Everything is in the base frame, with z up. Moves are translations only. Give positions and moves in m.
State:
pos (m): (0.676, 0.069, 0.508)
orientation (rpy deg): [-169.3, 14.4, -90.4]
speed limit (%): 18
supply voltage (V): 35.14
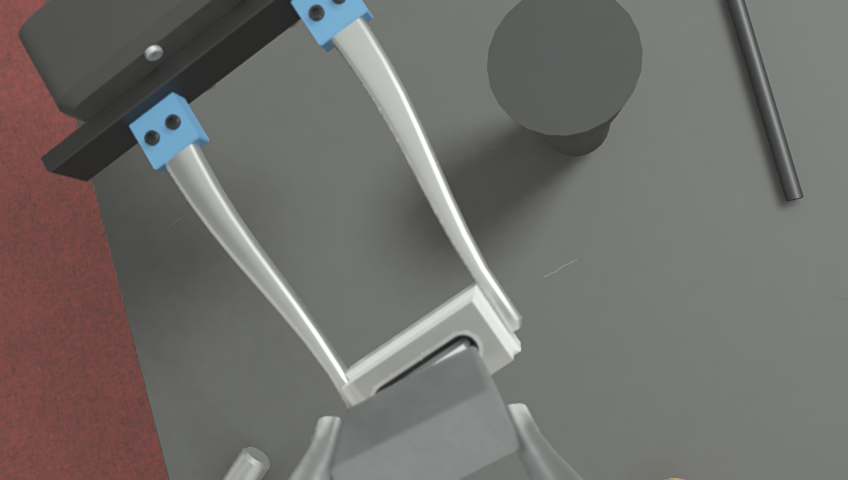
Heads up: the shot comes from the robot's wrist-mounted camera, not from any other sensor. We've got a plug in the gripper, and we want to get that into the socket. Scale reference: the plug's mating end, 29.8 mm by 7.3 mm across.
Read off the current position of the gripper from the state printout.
(0.676, 0.069, 0.508)
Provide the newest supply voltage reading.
35.14 V
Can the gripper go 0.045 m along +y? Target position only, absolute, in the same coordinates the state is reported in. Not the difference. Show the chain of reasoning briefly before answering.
Now at (0.676, 0.069, 0.508)
Move by (0.000, 0.045, 0.000)
x: 0.676 + 0.000 = 0.676
y: 0.069 + 0.045 = 0.114
z: 0.508 + 0.000 = 0.508
=> (0.676, 0.114, 0.508)
